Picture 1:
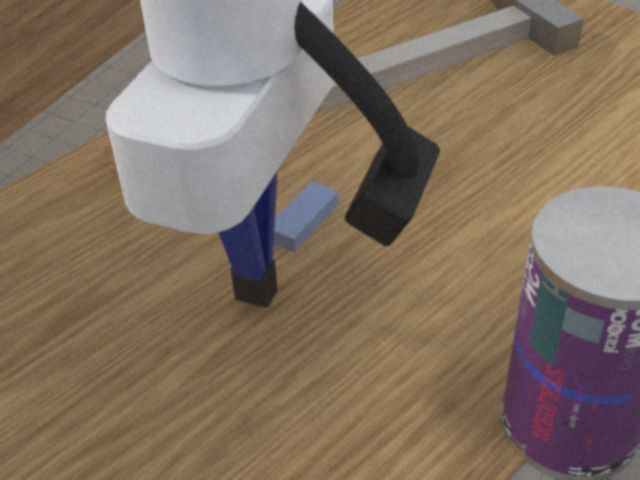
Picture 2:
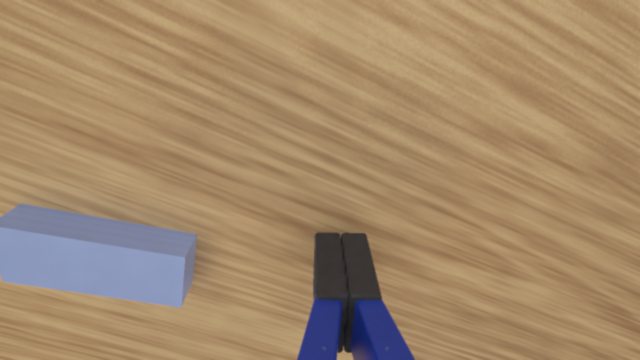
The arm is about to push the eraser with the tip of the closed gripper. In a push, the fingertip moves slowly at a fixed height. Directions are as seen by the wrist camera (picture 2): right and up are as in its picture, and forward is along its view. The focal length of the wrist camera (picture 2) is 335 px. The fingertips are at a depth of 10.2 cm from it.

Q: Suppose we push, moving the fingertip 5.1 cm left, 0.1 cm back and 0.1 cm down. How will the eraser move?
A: It slides along with almost no turn.
